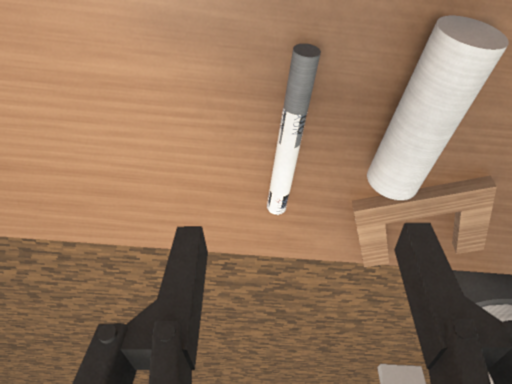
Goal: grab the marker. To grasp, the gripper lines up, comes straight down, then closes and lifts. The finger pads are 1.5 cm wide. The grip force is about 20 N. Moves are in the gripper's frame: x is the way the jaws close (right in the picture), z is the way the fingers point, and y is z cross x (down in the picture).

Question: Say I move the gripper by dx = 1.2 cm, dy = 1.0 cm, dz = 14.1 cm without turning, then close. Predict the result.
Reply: It's held firmly, and lifts cleanly.
